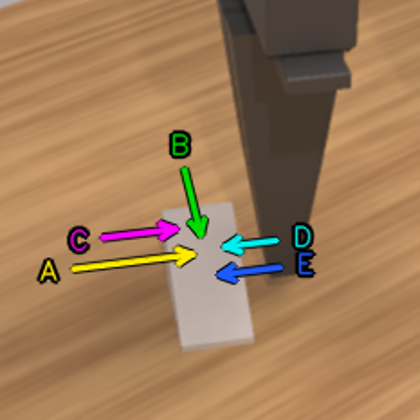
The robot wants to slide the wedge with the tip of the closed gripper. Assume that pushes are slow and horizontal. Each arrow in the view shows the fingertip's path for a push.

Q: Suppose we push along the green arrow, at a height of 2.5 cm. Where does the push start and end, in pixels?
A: From [184, 169] to [200, 234]

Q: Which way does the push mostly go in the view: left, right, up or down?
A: down

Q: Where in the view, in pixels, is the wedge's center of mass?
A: [205, 275]

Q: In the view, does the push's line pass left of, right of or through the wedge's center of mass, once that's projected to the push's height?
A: Through it

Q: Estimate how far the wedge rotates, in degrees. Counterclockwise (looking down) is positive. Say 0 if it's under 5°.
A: 0
